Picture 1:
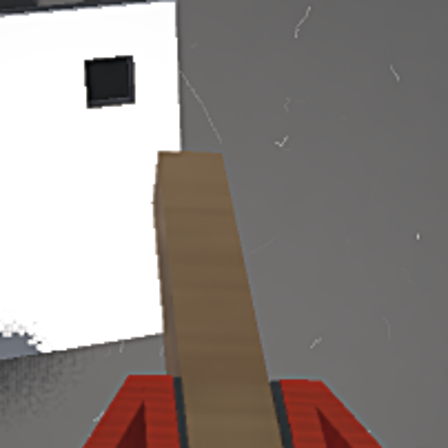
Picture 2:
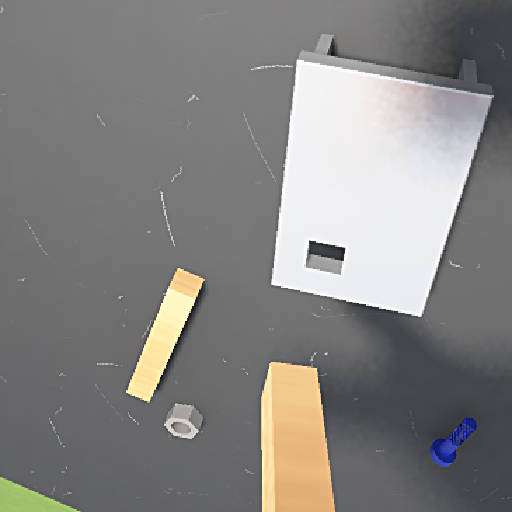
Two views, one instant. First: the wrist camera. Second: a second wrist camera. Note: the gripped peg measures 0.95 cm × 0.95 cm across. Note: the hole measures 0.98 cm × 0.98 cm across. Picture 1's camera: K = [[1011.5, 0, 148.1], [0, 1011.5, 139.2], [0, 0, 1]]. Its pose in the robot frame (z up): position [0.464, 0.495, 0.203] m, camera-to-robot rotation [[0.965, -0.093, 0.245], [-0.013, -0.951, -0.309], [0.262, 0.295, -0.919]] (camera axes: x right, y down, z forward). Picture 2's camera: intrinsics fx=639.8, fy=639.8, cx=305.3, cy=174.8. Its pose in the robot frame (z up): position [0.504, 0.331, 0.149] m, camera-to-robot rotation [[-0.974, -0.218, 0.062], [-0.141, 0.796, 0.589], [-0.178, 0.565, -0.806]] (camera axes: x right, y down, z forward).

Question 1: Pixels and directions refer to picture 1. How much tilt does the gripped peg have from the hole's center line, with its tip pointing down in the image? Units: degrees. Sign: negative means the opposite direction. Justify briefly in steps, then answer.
Tip at (186, 178)
30 mm back along its center line: (205, 312)
If it were straight, that would be at (259, 259)
The difference has a component of 52.4 px down in the image
At about 7.42 px/mm, that's 52.4 / 7.42 = 7.1 mm
Its rear end leans asin(7.1 / 30) = 14° that way, so its tip points up in the image
Final answer: -14

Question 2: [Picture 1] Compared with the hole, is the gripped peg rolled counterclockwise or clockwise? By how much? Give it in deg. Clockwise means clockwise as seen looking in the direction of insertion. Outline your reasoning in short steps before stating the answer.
Across its tip, its midline runs from (154, 176) to (217, 180)
Matched to the hole, that would run from (154, 179) to (218, 177)
So it's rolled about 6° clockwise
Final answer: Clockwise, 6°

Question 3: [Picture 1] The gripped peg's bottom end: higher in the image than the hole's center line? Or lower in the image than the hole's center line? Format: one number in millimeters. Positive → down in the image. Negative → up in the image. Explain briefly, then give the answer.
Tip at (186, 178), hole at (110, 82)
Gap along the axis ≈ 43.2 mm
Pushed straight in, it lands at (118, 102)
Its miss has a component of 21.1 px down in the image
Scale that way ≈ 5.16 px/mm
Offset = 21.1 / 5.16 = 4.1 mm
Final answer: 4.1

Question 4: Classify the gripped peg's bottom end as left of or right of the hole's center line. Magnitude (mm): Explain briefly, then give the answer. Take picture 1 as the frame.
Tip at (186, 178), hole at (110, 82)
Gap along the axis ≈ 43.2 mm
Pushed straight in, it lands at (118, 102)
Its miss has a component of 7.6 px right
Scale that way ≈ 5.21 px/mm
Offset = 7.6 / 5.21 = 1.5 mm
Final answer: Right, 1.5 mm

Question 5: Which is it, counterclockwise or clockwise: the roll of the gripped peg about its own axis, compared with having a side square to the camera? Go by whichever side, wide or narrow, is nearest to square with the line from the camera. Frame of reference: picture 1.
Clockwise
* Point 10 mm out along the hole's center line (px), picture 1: (123, 95)
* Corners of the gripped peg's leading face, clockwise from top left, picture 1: (157, 149), (221, 152), (213, 206), (151, 203)
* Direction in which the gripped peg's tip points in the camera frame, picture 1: [-0.05, -0.52, 0.85]
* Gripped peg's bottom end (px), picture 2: (288, 383)
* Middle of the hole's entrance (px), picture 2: (324, 257)
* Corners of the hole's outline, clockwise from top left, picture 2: (308, 240), (345, 247), (340, 274), (304, 267)
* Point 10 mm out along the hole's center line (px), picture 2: (318, 284)
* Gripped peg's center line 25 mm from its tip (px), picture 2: (295, 486)
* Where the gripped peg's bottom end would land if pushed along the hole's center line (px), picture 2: (322, 245)
